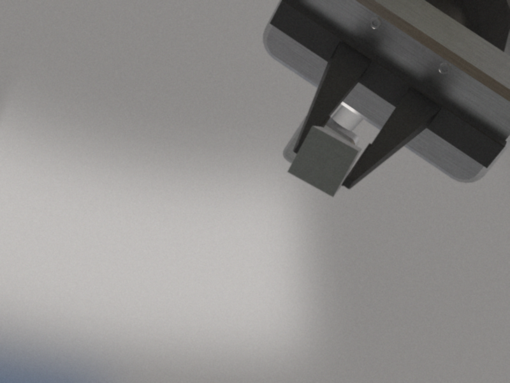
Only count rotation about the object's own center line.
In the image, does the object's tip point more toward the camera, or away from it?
Toward
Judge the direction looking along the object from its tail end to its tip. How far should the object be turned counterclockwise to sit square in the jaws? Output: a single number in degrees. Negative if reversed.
5
